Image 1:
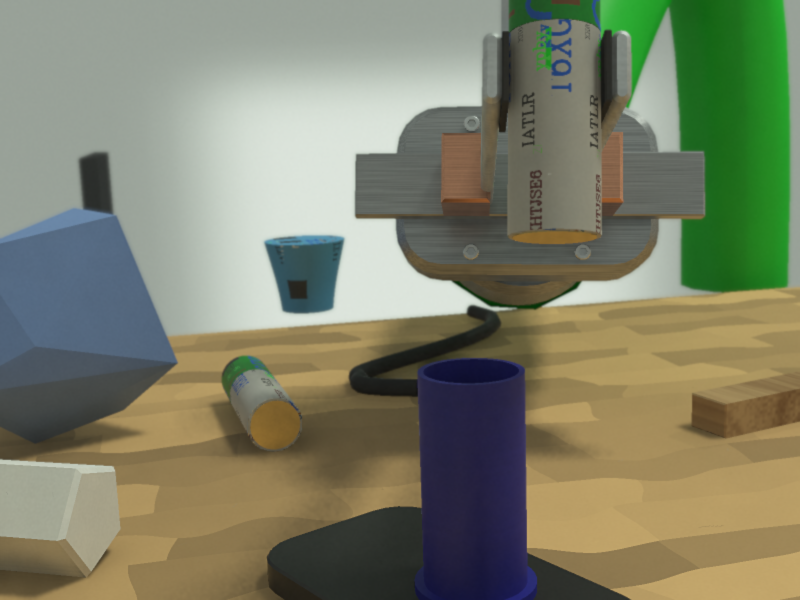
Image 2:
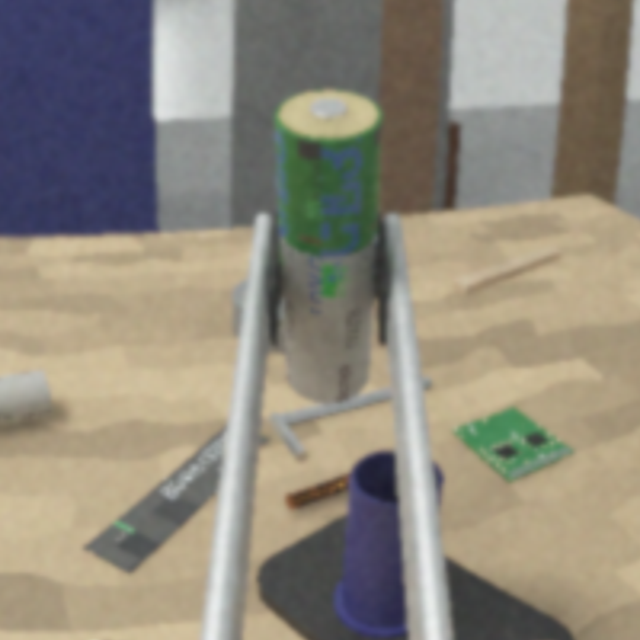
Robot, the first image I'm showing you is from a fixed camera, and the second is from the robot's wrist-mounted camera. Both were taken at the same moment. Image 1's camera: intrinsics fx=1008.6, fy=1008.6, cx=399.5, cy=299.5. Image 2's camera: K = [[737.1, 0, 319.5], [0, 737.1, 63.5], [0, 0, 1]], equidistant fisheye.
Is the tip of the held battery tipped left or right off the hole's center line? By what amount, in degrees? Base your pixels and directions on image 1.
left, 1.0 degrees
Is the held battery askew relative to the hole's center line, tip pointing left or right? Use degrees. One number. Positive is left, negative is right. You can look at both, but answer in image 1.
1.0
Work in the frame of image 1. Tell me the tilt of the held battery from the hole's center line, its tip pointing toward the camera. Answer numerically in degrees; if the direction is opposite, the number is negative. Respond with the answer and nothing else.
15.7
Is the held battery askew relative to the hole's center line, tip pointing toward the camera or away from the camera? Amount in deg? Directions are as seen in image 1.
toward, 15.7 degrees
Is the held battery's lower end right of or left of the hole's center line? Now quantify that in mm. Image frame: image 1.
right, 17.0 mm
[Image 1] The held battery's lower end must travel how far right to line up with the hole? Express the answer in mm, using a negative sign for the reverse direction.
-17.0
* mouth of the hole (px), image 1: (471, 370)
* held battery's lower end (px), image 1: (554, 238)
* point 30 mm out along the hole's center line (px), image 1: (467, 225)
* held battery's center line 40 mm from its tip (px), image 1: (554, 39)
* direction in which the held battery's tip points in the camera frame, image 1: [-0.01, 1.00, -0.09]
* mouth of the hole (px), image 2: (397, 476)
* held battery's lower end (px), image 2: (327, 374)
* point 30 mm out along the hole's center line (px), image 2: (407, 372)
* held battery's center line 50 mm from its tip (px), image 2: (328, 186)
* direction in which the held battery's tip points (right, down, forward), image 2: [0.00, 0.91, 0.41]
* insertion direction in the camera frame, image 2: [-0.03, 0.99, 0.14]
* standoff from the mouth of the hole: 27.4 mm
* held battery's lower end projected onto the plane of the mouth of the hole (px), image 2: (324, 468)
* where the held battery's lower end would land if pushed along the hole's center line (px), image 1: (555, 373)
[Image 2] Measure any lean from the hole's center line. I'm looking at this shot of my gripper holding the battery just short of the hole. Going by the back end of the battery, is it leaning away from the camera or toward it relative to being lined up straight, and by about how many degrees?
Toward the camera, 15.7°
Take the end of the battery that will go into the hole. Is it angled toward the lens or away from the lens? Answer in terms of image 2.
Away from the lens
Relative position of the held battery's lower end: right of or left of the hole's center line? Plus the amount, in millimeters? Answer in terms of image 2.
left, 17.1 mm
